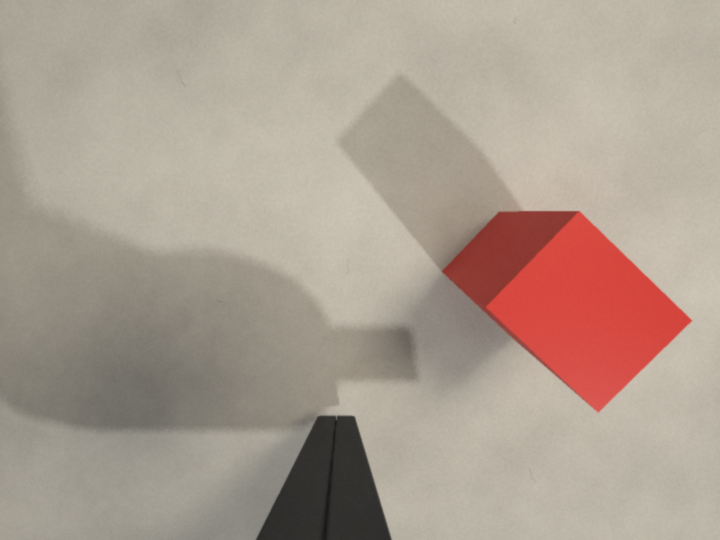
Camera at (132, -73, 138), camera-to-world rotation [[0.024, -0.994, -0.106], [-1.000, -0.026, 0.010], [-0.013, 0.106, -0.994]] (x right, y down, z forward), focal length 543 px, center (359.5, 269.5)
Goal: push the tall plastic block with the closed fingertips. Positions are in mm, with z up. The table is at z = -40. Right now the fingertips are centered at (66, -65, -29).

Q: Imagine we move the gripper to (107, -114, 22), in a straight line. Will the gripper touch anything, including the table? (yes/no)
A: yes

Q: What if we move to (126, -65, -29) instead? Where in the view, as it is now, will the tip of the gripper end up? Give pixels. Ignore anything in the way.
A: (340, 231)
